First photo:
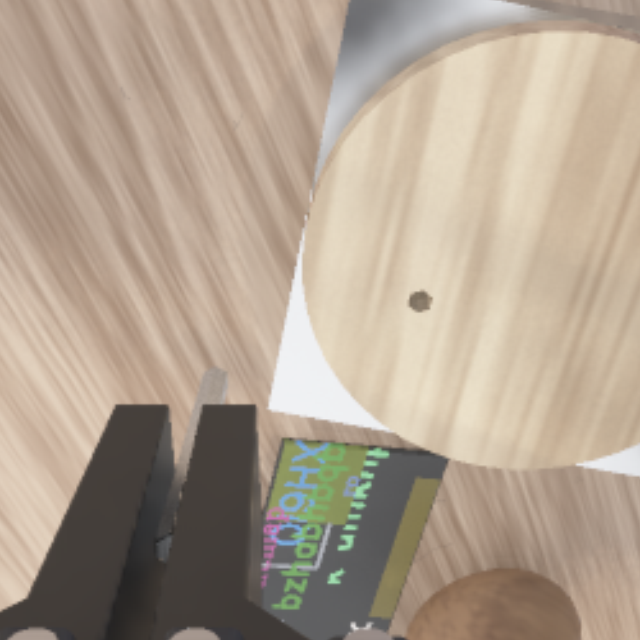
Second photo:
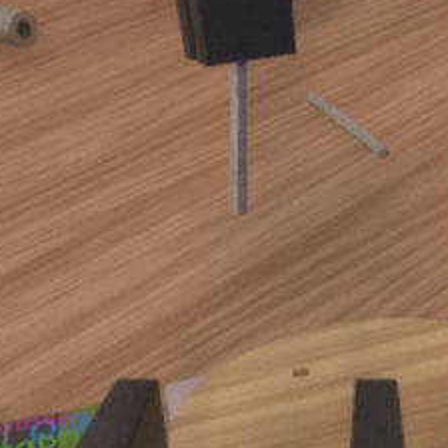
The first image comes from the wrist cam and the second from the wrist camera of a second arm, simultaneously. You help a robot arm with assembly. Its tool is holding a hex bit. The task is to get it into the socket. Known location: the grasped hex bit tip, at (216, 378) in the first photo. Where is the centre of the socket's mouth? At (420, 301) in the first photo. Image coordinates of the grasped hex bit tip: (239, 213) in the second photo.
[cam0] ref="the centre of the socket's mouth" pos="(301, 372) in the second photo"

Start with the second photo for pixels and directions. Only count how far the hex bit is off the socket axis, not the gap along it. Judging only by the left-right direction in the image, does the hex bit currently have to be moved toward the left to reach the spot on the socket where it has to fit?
No

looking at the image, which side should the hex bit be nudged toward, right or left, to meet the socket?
right

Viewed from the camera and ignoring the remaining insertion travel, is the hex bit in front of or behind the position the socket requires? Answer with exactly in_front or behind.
behind

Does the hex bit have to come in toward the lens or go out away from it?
in

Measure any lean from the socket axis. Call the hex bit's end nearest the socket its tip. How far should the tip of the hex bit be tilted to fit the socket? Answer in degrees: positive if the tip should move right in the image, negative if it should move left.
+11°

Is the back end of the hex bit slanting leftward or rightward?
It slants rightward.

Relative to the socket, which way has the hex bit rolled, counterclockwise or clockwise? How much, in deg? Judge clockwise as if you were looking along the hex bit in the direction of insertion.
Counterclockwise, 12°
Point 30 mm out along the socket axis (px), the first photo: (426, 391)
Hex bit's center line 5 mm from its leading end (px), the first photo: (213, 389)
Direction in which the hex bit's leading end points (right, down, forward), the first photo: [-0.02, -0.39, 0.92]
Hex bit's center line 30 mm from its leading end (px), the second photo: (239, 86)
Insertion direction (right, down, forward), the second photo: [0.11, 0.86, 0.50]
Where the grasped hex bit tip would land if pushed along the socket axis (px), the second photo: (262, 322)
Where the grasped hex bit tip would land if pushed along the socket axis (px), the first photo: (234, 290)
